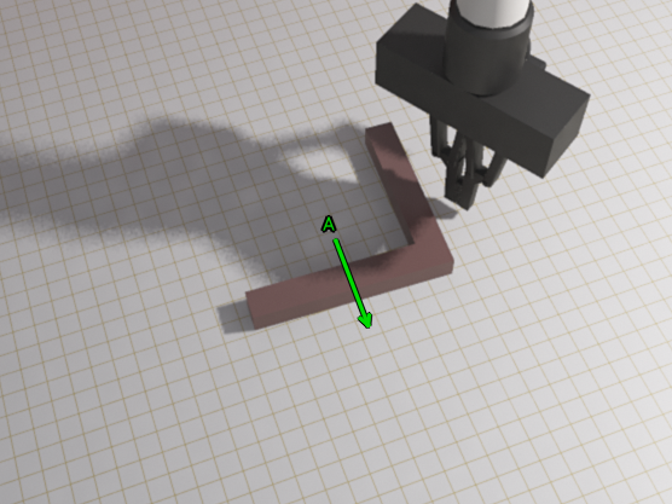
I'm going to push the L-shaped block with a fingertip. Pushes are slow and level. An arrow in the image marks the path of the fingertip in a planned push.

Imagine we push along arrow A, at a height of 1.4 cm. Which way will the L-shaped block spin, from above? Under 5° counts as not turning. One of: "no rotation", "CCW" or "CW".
CCW
